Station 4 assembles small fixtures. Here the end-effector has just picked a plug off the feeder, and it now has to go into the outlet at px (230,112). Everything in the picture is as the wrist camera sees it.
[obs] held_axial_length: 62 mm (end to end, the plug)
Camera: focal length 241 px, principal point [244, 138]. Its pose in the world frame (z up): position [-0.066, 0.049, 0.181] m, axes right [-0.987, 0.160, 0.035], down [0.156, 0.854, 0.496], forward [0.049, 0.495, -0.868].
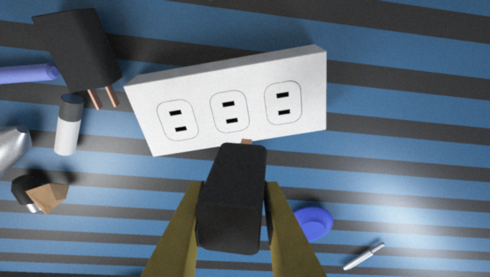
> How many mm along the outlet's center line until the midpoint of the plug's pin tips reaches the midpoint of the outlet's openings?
28 mm
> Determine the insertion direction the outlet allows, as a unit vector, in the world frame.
[0.00, 0.00, -1.00]
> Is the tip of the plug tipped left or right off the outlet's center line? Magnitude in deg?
right, 9 degrees
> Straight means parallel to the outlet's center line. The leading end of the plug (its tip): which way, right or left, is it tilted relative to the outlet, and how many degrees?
Right, 9°
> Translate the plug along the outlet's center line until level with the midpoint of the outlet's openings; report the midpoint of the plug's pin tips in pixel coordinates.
[245, 128]
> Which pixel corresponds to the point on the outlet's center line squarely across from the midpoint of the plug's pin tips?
[229, 131]
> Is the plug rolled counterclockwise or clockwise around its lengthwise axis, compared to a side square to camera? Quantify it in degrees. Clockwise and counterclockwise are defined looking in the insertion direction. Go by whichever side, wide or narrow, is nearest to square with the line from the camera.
counterclockwise, 9 degrees
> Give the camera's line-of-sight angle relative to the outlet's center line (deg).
24 degrees
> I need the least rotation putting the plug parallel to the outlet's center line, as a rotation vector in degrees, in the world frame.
[-2, -9, 0]
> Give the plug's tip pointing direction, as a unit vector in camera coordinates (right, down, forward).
[0.12, -0.49, 0.86]
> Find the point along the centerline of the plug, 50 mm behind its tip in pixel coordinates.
[233, 208]
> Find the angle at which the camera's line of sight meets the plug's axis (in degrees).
32 degrees
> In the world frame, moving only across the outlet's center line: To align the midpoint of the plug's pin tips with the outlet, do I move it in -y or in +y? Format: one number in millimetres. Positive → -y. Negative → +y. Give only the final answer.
14
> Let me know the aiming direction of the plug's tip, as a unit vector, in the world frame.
[-0.15, 0.03, -0.99]
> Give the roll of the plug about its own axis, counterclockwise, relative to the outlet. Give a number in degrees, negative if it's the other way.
-11
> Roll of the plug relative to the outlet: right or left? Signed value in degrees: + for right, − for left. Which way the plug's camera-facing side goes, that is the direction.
11
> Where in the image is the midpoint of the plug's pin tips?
[246, 148]
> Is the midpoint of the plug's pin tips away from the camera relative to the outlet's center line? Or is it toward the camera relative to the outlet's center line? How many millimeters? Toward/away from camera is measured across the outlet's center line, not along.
away, 12 mm
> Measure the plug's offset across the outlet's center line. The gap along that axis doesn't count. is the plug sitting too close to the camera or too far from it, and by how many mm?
too far from the camera, 12 mm
